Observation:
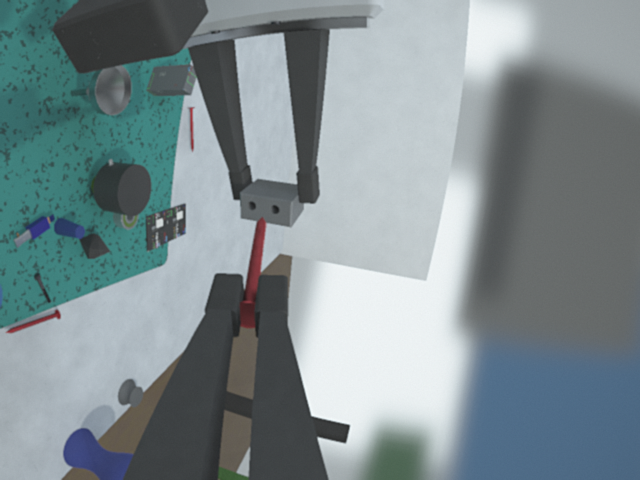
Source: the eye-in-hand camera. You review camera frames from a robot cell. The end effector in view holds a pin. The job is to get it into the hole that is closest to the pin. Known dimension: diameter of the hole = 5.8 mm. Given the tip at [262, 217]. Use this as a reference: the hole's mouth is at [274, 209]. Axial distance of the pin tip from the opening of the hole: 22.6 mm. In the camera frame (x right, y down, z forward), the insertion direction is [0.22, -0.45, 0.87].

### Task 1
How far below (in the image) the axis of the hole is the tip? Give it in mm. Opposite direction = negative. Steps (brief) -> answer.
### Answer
Tip at [262, 217], hole at [274, 209]
Gap along the axis ≈ 22.6 mm
Pushed straight in, it lands at [276, 201]
Its miss has a component of 7.9 px up in the image
Scale that way ≈ 1.59 px/mm
Offset = 7.9 / 1.59 = 5.0 mm
So: -5.0
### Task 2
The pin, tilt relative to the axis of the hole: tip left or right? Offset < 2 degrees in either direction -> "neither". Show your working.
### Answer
Tip at [262, 217]
50 mm back along its center line: [254, 272]
If it were straight, that would be at [218, 266]
The difference has a component of 32.8 px right
At about 2.24 px/mm, that's 32.8 / 2.24 = 14.6 mm
Its back end leans asin(14.6 / 50) = 17° that way, so its tip points left
So: Left
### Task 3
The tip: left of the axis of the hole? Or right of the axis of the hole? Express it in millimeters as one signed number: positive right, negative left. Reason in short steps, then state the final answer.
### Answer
Tip at [262, 217], hole at [274, 209]
Gap along the axis ≈ 22.6 mm
Pushed straight in, it lands at [276, 201]
Its miss has a component of 2.0 px right
Scale that way ≈ 1.61 px/mm
Offset = 2.0 / 1.61 = 1.2 mm
So: 1.2
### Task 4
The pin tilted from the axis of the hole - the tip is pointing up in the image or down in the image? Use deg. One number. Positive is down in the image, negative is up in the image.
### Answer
-2
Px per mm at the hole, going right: 1.6
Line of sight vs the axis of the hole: 30 degrees
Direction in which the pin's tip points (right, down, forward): [-0.07, -0.49, 0.87]
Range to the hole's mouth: 20.5 cm
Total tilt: 17 degrees
